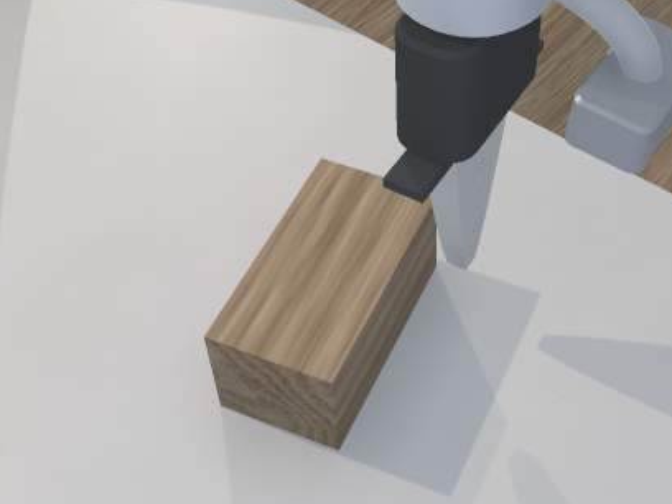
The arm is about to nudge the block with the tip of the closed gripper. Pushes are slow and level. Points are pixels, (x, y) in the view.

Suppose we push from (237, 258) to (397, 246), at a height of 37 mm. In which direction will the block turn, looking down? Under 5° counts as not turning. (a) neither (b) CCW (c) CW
c

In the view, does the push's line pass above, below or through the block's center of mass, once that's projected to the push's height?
Above it

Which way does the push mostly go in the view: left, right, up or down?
right
